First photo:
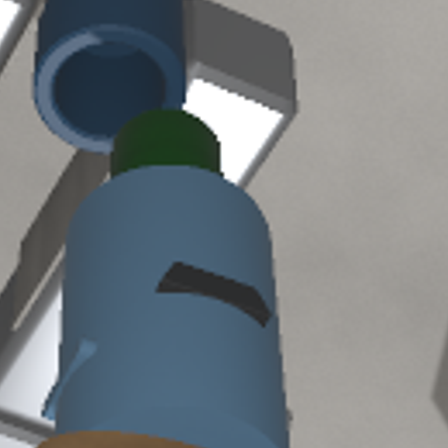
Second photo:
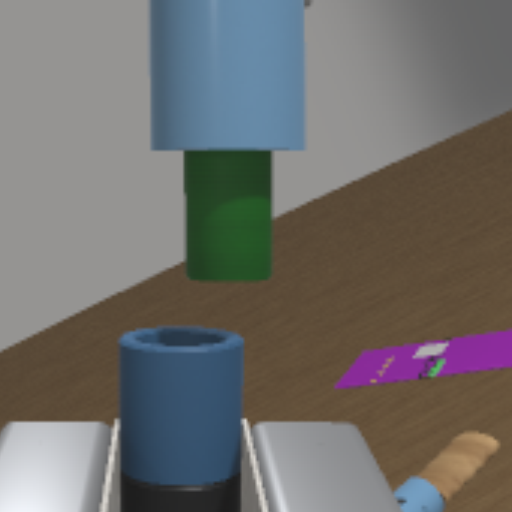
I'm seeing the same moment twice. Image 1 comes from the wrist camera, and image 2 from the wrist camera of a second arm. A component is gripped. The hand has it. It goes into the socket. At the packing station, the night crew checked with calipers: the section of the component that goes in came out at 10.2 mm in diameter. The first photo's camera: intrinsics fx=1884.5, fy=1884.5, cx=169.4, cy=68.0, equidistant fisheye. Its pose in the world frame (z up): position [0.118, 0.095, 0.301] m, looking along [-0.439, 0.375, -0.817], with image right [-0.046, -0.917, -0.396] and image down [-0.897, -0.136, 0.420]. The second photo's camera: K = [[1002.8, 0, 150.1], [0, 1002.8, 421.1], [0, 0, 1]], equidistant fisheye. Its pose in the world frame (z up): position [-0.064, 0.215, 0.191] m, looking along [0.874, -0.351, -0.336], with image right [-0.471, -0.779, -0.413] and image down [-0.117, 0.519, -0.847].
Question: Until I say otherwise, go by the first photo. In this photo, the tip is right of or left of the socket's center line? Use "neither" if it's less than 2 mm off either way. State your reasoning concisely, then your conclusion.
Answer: Tip at (166, 151), socket at (109, 92)
Gap along the axis ≈ 7.0 mm
Pushed straight in, it lands at (165, 109)
Its miss has a component of 55.5 px right
Scale that way ≈ 10.53 px/mm
Offset = 55.5 / 10.53 = 5.3 mm
=> right

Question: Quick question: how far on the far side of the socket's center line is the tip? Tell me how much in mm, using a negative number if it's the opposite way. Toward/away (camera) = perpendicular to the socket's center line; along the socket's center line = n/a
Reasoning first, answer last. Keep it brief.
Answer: The first photo: tip at (166, 151), socket at (109, 92)
The second photo: tip at (229, 277), socket at (181, 336)
Let g be the gap along the axis, d the offset away from the first photo's camera, and s the offset to the right in the first photo
s ≈ 5.3 mm
In the first photo it looks 5.3 mm out along the axis: 0.55 g + 0.83 d - 0.02 s = 5.3
In the second photo it looks 7.0 mm out along the axis: 0.98 g - 0.16 d + 0.08 s = 7.0
Solving: g = 7.0 mm, d = 1.9 mm
=> 1.9

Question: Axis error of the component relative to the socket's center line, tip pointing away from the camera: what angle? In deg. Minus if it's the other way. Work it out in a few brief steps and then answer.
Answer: If it were straight, the component would be seen about 35° from end-on
It's seen about 34° from end-on
Its back end leans 35 - 34 = 1° towards the camera, so its tip points away from the camera
=> 1

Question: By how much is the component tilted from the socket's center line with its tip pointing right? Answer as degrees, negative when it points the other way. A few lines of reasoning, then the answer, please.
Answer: Tip at (166, 151)
30 mm back along its center line: (170, 365)
If it were straight, that would be at (172, 369)
The difference has a component of 1.9 px left
At about 12.6 px/mm, that's 1.9 / 12.6 = 0.2 mm
Its back end leans asin(0.2 / 30) = 0° that way
=> 0
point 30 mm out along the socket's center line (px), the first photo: (106, 295)
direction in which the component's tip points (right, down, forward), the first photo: [-0.01, -0.53, 0.85]
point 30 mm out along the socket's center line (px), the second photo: (180, 78)
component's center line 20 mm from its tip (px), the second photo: (227, 105)
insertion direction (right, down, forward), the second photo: [0.00, 0.96, 0.26]
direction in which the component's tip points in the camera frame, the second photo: [0.01, 0.97, 0.26]
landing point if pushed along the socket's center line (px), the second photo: (228, 335)
